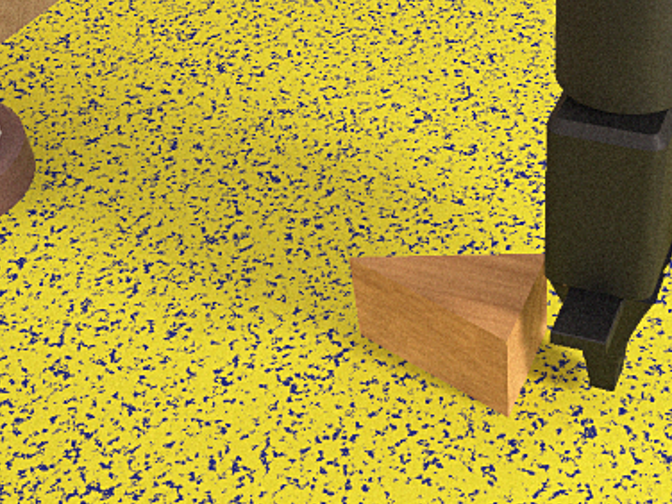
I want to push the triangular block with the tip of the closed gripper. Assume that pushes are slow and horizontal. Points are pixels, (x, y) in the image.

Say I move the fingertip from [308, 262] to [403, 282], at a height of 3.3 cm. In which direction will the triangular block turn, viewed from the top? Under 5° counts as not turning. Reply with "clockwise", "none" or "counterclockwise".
none
